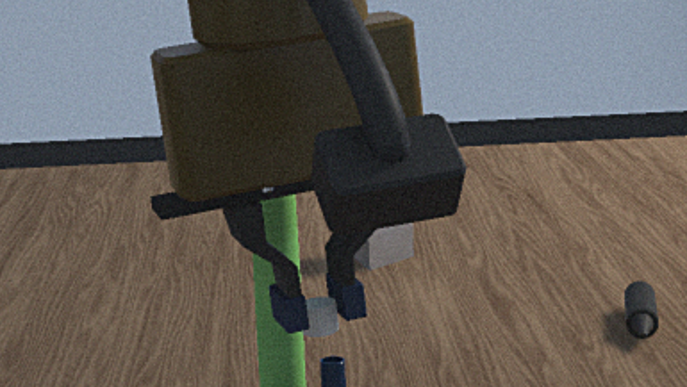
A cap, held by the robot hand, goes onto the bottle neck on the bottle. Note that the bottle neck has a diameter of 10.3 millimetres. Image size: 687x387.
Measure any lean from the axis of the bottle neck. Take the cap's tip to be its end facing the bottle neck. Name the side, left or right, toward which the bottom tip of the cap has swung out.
right

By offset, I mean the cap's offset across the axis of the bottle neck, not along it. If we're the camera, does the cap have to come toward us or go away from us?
toward us

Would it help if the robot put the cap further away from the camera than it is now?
No

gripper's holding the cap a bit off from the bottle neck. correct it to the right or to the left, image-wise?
to the right
